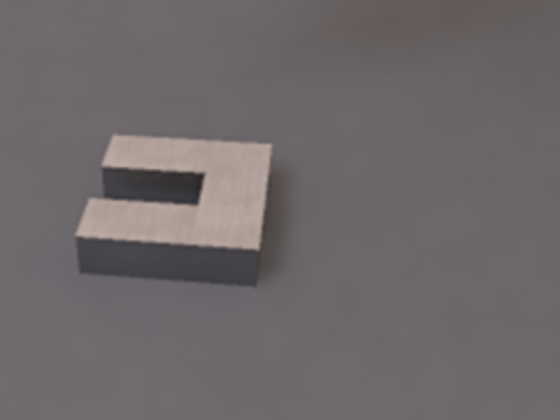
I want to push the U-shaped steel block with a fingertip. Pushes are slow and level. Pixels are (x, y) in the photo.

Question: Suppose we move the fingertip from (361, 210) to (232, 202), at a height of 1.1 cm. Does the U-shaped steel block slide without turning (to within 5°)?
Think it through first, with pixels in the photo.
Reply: In the photo, it goes mostly left.
The center of mass is at (187, 206). Projected to the push's height, it's at (187, 201).
The push's line passes through the center of mass.
Pushing left, through the center of mass, slides it with almost no turn.
Answer: Yes
